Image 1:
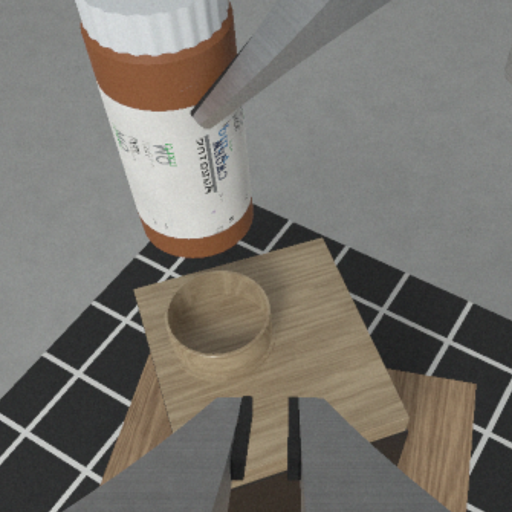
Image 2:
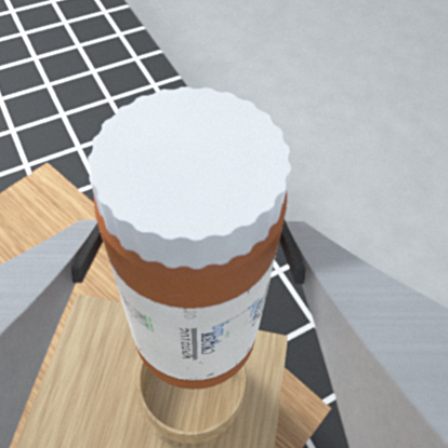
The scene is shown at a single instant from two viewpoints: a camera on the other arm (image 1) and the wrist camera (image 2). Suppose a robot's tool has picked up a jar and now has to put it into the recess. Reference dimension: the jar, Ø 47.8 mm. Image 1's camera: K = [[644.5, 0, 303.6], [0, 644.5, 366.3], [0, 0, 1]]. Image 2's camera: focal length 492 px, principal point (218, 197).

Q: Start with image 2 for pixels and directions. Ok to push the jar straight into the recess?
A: Not yet. Move the jar 2.5 mm left. Then slide it straight in.
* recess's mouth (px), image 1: (217, 311)
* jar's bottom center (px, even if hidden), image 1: (198, 218)
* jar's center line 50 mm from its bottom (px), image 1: (178, 122)
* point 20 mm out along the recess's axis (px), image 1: (212, 288)
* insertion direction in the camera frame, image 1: [0.00, 0.51, 0.86]
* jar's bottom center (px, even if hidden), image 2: (195, 328)
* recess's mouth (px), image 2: (191, 375)
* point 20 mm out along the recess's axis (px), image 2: (191, 363)
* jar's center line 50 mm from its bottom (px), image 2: (193, 267)
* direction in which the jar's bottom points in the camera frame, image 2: [-0.03, 0.59, 0.80]
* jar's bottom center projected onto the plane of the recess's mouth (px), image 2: (197, 378)
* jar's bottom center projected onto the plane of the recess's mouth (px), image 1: (217, 307)
